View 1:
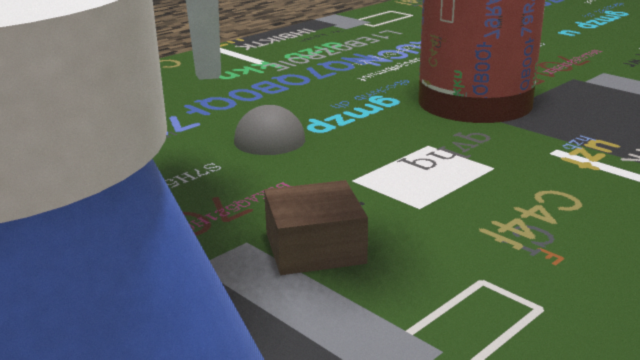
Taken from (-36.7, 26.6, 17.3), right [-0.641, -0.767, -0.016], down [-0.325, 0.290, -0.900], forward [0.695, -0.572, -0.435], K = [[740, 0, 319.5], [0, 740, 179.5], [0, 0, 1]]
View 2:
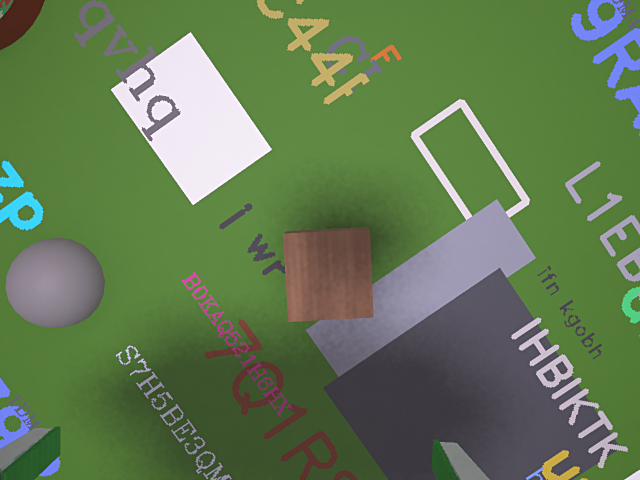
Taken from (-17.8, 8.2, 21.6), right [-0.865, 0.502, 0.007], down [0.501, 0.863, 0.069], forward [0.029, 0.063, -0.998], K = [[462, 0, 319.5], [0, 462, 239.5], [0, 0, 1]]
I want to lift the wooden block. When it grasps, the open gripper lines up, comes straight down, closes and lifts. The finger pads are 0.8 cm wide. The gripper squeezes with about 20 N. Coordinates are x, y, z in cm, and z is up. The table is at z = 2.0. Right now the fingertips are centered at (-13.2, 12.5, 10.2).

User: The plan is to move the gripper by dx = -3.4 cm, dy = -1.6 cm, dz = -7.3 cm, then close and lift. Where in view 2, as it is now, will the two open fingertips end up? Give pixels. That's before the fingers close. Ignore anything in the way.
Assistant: (211, 276) and (442, 285)

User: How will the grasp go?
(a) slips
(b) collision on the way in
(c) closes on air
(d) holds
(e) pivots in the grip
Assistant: d
